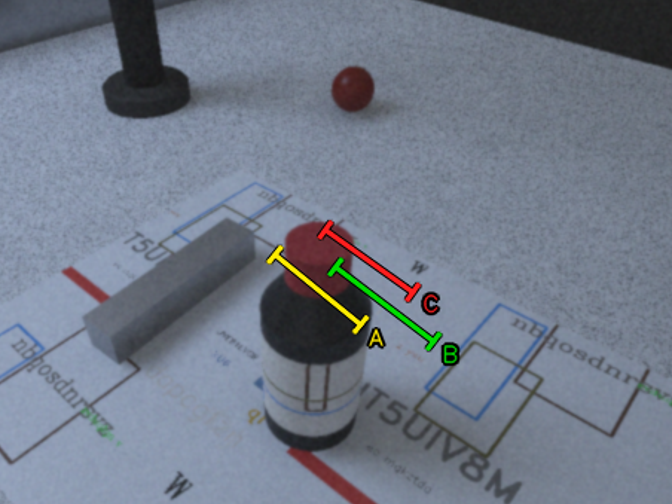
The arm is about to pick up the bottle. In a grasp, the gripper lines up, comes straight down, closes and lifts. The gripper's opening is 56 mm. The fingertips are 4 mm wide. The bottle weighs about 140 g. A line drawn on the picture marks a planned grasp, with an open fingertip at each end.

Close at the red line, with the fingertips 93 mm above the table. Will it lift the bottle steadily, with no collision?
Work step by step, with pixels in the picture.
Open fingertips: (325, 229) and (412, 292)
Way in: clear.
Between the pads: nothing. They close 10 mm to the side of it.
Answer: No
